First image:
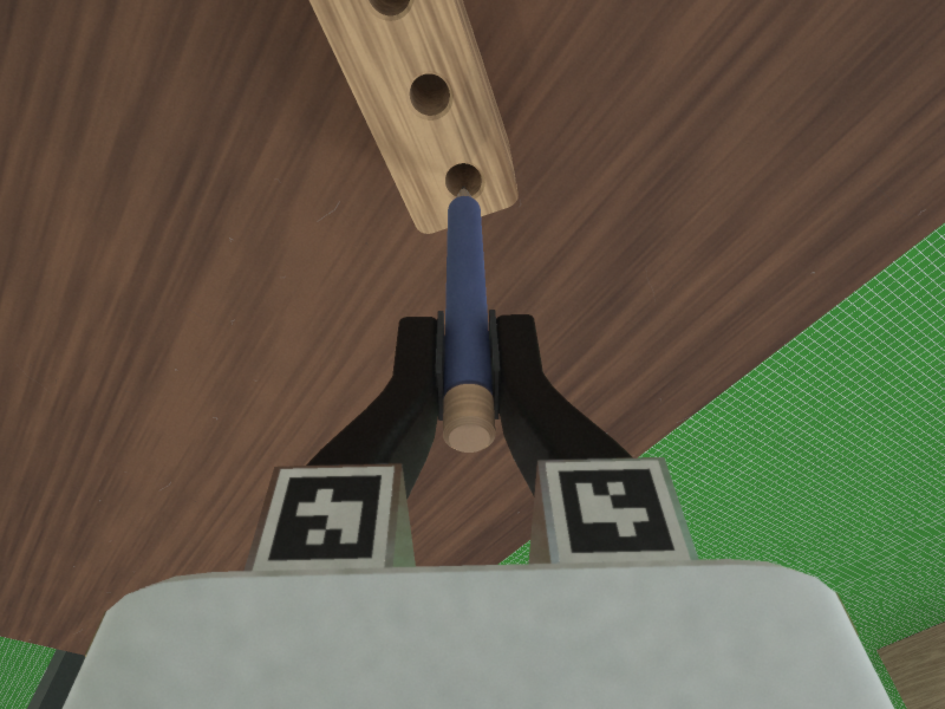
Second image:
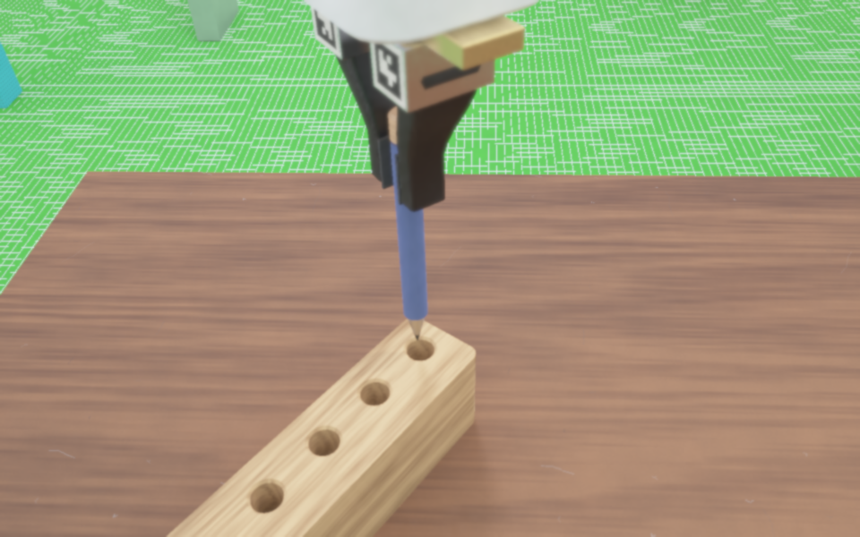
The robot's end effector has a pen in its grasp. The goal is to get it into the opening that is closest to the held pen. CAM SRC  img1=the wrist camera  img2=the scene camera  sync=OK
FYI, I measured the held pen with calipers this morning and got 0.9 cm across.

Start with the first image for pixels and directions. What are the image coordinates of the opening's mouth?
(463, 182)
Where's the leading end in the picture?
(463, 187)
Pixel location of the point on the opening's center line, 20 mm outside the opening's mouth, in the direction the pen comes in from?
(464, 213)
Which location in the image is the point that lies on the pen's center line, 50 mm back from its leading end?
(465, 281)
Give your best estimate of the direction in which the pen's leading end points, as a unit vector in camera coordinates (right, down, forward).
[-0.02, -0.64, 0.77]
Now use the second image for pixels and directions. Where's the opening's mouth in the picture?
(420, 348)
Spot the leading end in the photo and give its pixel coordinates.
(417, 339)
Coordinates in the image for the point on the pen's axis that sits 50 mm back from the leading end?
(411, 238)
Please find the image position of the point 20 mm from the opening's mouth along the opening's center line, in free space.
(418, 312)
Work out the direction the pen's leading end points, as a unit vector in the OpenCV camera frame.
[0.03, 0.74, 0.67]
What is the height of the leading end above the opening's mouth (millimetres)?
5.8 mm
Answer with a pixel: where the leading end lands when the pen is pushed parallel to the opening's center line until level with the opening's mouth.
(418, 349)
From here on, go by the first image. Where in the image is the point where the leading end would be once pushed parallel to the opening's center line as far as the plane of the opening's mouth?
(463, 179)
